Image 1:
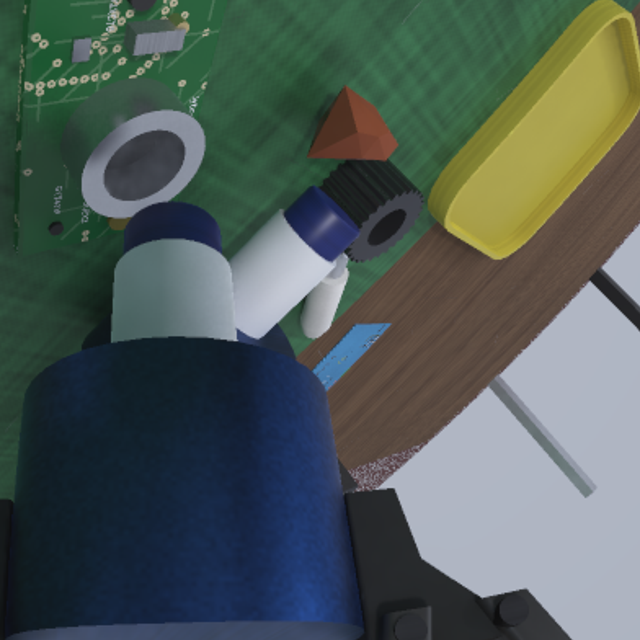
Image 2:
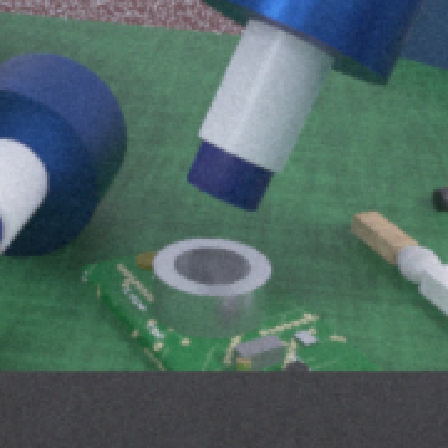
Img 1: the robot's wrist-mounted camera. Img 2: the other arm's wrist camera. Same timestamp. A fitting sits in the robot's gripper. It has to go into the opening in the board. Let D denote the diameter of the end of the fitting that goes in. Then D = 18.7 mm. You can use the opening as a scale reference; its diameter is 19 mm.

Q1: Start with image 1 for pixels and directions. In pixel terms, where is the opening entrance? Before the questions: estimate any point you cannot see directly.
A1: x=145, y=166

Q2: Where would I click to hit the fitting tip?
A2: x=172, y=233

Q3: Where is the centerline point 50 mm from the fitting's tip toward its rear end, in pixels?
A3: x=177, y=478

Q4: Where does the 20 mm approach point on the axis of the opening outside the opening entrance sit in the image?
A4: x=190, y=232

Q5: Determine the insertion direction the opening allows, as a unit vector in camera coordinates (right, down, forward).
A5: [-0.52, -0.62, 0.58]

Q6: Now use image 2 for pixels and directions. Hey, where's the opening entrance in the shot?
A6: x=212, y=265

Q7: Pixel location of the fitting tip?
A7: x=220, y=196

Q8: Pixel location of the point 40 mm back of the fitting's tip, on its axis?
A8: x=292, y=39

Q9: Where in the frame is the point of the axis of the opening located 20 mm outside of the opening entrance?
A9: x=217, y=190

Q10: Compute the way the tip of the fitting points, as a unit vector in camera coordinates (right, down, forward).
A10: [-0.42, 0.90, 0.14]

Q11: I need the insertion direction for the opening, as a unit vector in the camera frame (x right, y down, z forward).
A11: [-0.08, 0.88, 0.46]

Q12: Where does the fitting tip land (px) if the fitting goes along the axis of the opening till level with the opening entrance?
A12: x=216, y=260

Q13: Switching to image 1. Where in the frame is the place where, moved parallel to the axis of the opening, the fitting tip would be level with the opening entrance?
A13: x=134, y=176

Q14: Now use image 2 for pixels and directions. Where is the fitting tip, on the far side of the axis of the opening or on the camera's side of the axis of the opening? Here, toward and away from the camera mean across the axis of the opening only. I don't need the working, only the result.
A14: far side

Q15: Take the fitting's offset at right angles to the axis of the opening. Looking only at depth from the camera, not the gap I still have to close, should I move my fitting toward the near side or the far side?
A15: Toward the near side.

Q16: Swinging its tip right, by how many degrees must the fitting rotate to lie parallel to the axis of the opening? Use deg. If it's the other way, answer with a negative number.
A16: 21

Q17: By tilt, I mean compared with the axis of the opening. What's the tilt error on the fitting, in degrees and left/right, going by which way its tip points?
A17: 21° left

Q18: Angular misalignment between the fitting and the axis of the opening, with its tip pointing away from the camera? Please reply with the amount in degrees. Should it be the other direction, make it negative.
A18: -18

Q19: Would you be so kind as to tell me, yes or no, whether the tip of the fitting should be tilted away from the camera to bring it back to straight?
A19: Yes

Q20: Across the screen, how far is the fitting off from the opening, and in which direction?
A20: 0.8 mm to the right

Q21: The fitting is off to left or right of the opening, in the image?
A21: Right

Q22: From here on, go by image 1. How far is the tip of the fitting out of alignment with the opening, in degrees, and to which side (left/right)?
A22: 24 degrees, right

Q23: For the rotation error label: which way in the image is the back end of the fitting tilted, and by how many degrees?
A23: Left, 24°
